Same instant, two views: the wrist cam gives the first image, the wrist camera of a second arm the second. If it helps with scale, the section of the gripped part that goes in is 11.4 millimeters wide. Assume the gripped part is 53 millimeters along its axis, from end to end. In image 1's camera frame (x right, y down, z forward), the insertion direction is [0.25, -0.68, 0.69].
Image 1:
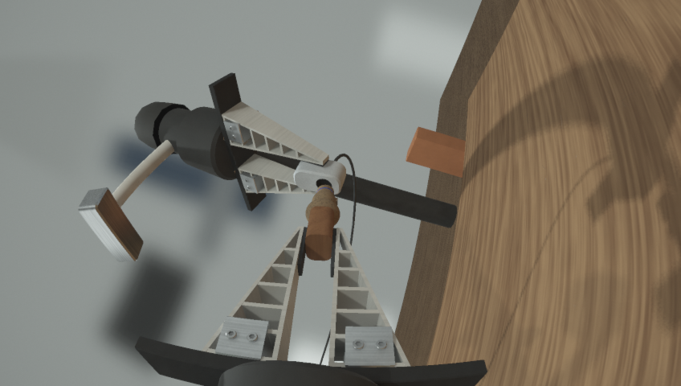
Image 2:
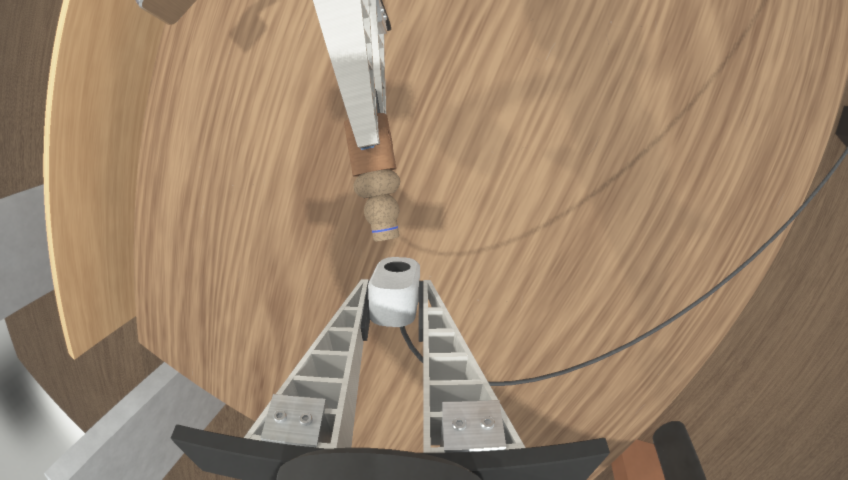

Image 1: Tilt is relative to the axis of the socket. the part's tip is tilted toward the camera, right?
no

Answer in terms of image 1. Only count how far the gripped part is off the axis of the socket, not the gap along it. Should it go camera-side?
No.

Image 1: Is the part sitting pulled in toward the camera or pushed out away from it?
Pulled in toward the camera, 6 mm.

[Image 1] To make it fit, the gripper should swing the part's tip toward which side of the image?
Right

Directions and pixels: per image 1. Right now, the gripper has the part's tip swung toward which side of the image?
Left

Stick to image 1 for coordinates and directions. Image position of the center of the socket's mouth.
(323, 185)

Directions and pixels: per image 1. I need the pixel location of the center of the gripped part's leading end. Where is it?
(325, 191)

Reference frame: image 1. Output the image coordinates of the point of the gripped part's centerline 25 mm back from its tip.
(322, 215)

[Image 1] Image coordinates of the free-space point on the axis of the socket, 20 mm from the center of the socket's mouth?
(315, 205)

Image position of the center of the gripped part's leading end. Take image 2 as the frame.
(386, 238)

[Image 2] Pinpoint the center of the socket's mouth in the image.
(397, 266)

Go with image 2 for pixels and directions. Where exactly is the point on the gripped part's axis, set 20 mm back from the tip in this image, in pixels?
(378, 192)

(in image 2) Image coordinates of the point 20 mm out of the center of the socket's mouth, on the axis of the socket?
(397, 222)

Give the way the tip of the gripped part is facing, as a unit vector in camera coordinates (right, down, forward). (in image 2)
[0.17, 0.98, 0.10]

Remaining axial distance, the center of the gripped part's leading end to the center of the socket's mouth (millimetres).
11 mm

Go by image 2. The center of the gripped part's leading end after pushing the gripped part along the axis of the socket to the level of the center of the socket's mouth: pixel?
(387, 262)

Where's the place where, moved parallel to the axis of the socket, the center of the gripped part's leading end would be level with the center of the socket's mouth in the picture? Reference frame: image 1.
(330, 180)
